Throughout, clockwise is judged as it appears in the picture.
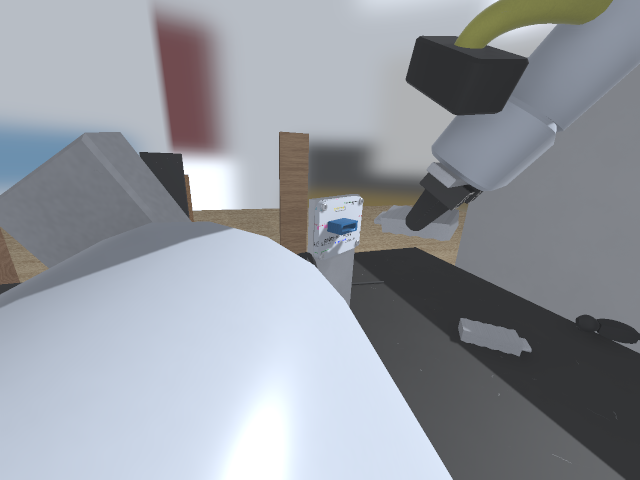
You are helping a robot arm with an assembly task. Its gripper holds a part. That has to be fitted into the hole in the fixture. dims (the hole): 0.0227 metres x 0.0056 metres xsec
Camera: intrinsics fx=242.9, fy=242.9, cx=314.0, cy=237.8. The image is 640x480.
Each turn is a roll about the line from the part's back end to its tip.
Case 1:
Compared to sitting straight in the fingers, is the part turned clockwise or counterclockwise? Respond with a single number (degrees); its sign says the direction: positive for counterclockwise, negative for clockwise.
19
